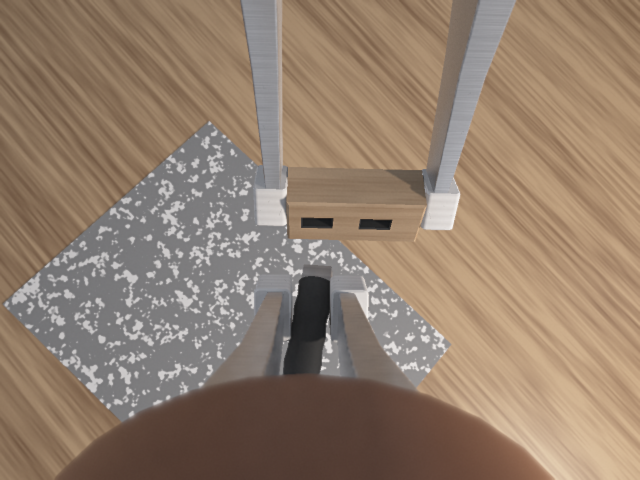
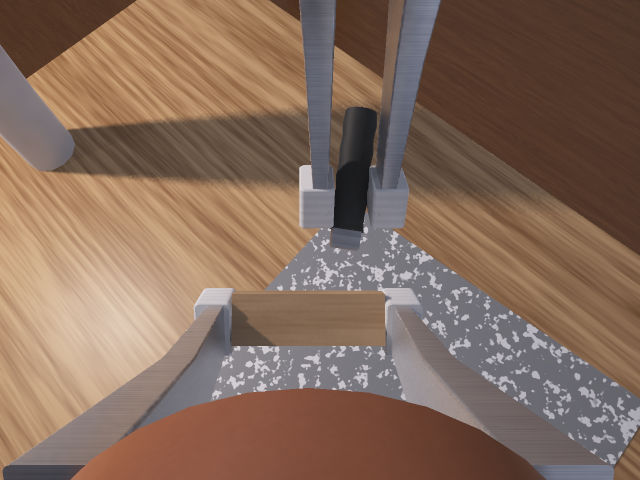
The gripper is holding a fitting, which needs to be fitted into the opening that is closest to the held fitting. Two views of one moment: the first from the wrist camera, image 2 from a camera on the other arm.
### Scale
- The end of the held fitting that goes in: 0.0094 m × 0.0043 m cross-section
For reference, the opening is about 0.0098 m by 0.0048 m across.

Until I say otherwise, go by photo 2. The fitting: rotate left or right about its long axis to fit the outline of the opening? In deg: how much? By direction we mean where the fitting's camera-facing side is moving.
left, 7°
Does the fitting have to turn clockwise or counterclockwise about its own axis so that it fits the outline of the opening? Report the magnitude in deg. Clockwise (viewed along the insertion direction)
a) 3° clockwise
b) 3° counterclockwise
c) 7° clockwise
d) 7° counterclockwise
c
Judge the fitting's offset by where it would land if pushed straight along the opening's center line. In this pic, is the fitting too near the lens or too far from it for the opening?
Too far
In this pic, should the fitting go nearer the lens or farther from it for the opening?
Nearer
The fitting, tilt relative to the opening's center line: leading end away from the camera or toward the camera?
toward
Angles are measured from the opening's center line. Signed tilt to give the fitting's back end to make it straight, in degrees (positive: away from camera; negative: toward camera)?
-2°
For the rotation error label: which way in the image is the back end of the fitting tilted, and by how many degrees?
Right, 8°
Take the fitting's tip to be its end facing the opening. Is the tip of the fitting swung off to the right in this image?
No.
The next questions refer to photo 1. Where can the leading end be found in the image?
[318, 268]
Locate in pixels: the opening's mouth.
[316, 223]
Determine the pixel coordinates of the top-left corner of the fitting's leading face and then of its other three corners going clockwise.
[304, 264], [331, 266], [332, 272], [305, 270]
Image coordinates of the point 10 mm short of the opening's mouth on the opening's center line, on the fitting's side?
[316, 247]
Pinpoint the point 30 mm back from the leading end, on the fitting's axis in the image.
[304, 353]
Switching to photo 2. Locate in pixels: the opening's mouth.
[348, 290]
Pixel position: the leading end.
[343, 248]
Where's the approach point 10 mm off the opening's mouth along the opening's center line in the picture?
[347, 259]
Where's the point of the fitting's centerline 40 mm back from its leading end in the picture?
[359, 130]
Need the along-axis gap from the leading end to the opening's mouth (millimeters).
14 mm
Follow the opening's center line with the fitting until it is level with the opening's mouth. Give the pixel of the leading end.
[344, 290]
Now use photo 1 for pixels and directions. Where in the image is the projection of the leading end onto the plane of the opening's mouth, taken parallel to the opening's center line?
[318, 234]
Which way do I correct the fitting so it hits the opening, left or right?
left
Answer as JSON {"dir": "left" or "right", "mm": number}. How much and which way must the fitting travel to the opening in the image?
{"dir": "left", "mm": 1}
